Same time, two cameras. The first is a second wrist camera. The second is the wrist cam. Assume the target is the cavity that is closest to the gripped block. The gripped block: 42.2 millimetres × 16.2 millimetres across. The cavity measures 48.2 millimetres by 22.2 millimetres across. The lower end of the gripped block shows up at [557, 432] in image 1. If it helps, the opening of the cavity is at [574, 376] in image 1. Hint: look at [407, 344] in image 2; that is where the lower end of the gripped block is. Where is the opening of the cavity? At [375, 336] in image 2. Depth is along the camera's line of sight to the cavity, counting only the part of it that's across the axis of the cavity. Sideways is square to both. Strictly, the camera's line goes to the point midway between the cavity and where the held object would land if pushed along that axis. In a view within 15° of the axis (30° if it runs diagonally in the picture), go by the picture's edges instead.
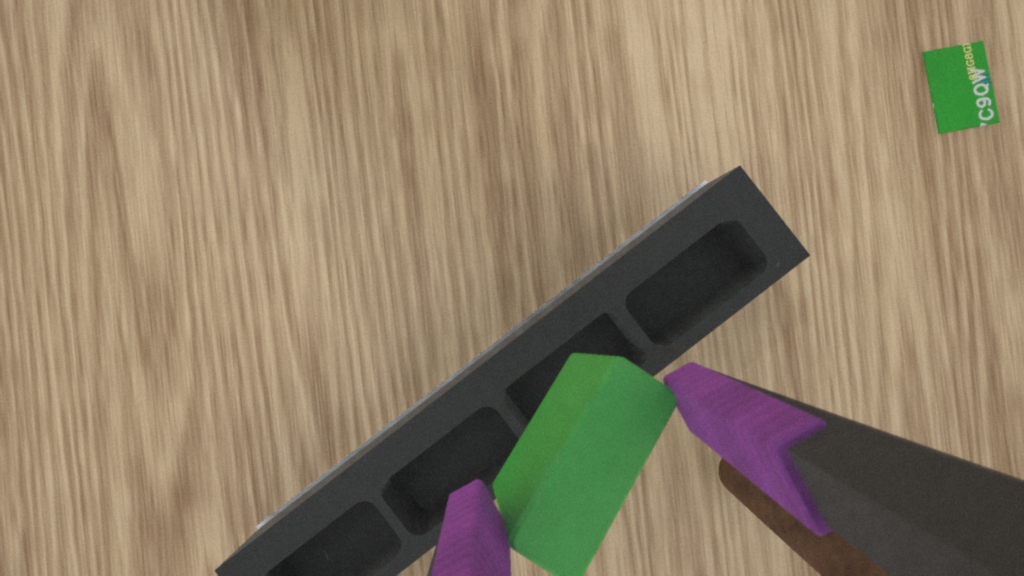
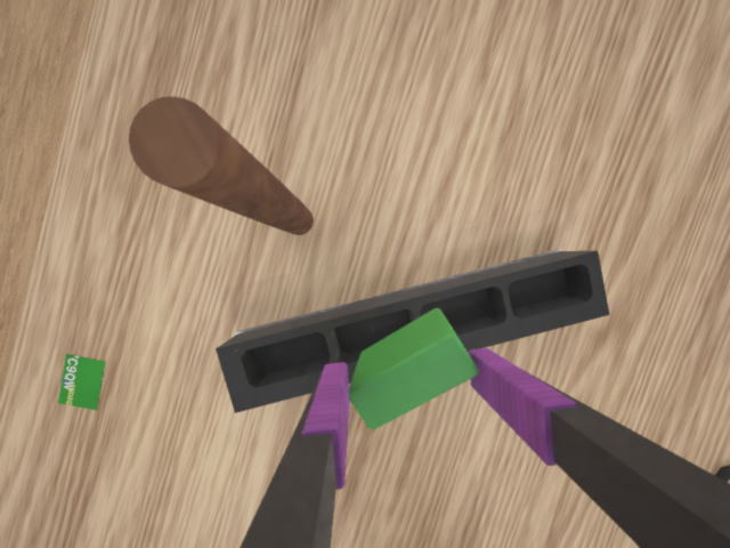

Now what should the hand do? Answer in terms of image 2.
Swing the gripped block's back end 10° to the right, pivoting on its leading end. Roll it 19° clockwise, as seen from its back end. Move the gripped block 13 mm to the left. Then push it straight in.
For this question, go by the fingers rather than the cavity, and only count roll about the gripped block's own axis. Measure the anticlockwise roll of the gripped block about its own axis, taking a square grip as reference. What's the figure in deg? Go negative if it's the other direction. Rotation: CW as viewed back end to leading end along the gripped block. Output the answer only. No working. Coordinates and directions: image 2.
28
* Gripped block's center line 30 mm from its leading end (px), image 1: [589, 460]
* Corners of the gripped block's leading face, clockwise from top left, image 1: [573, 354], [616, 382], [540, 515], [494, 485]
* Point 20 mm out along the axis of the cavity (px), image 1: [584, 389]
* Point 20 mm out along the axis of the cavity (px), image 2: [379, 348]
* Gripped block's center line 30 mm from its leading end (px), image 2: [409, 376]
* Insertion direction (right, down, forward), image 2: [-0.04, -0.07, 1.00]
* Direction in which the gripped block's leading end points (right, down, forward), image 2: [0.12, -0.12, 0.99]
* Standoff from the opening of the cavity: 30 mm
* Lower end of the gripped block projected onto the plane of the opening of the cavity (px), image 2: [396, 327]
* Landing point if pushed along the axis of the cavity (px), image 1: [548, 405]
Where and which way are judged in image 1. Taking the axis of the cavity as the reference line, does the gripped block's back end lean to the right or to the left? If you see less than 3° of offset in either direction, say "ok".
Right
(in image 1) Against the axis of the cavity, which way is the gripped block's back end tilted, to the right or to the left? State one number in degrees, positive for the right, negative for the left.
7
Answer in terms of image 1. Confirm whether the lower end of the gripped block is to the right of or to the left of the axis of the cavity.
Left
